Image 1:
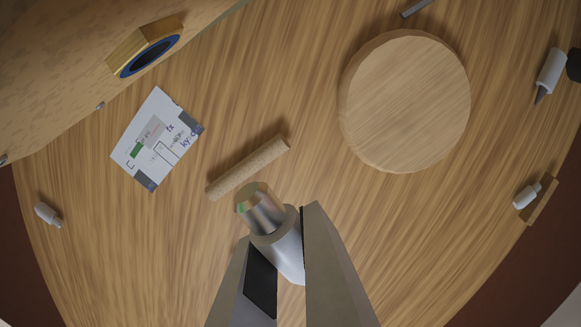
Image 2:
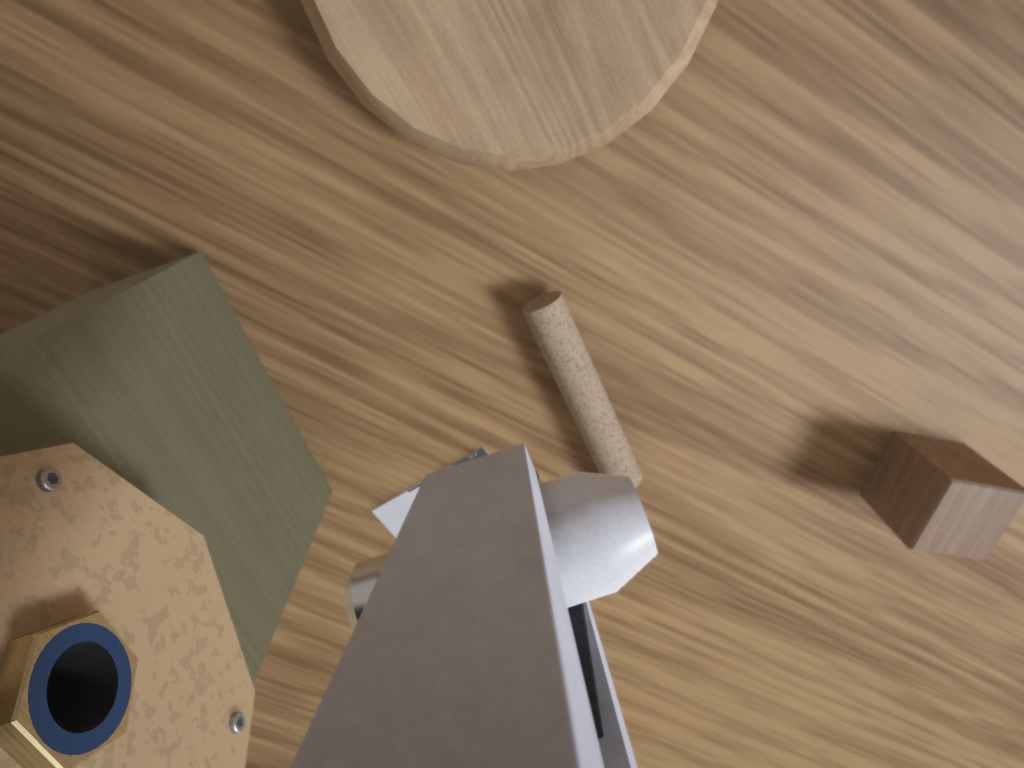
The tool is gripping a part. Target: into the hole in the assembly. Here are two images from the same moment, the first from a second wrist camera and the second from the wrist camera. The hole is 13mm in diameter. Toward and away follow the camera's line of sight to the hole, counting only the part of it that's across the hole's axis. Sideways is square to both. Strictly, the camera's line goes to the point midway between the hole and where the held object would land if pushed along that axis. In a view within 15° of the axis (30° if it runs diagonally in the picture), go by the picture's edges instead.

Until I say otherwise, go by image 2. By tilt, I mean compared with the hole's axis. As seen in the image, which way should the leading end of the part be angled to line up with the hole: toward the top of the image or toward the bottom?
top
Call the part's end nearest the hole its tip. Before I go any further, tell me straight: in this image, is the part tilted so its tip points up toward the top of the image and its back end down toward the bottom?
No
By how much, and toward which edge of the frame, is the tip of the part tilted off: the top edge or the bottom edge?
3° toward the bottom edge
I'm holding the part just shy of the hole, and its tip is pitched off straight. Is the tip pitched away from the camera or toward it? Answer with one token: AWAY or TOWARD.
TOWARD
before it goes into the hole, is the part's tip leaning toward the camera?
yes
